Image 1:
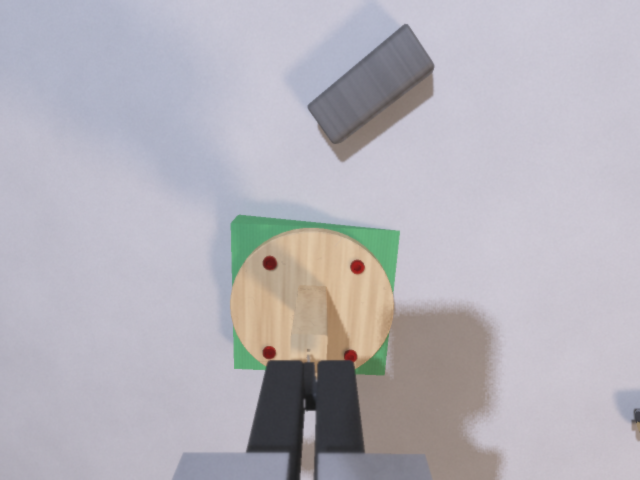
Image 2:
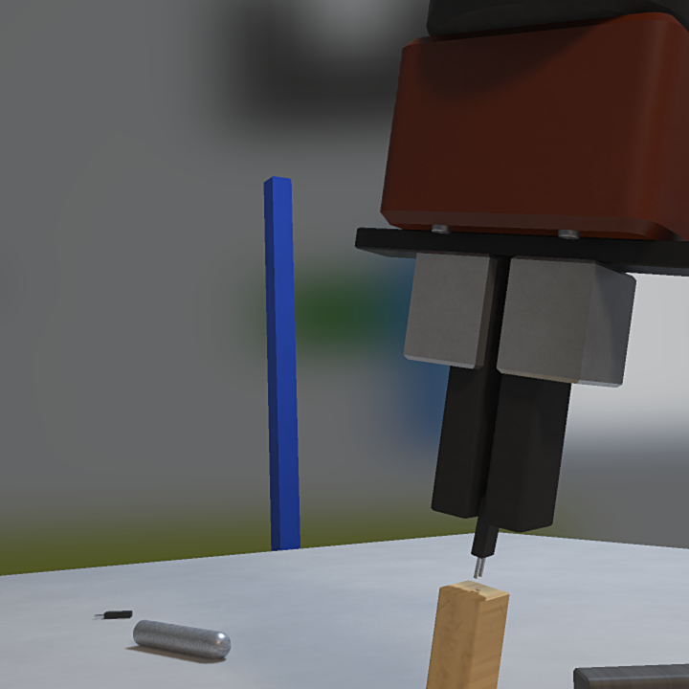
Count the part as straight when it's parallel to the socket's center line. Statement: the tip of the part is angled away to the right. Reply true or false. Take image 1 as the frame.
false
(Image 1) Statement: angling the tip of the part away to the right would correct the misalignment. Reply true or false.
true
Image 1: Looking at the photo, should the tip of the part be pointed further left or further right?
It should be pointed further right.
